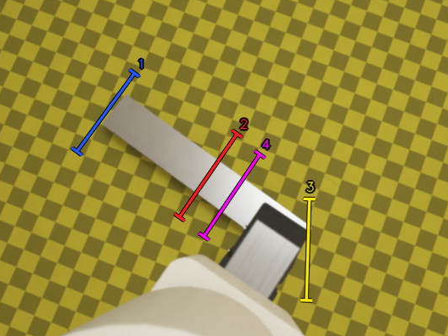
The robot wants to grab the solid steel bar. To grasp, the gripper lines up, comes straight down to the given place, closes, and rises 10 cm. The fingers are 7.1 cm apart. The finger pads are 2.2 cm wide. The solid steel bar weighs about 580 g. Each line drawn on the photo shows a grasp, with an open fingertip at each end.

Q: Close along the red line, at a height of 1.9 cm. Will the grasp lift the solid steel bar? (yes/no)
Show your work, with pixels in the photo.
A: Open fingertips: [179, 217] and [237, 133]
Way in: clear.
Between the pads: nothing. They close 0.2 cm short of it.
Answer: no
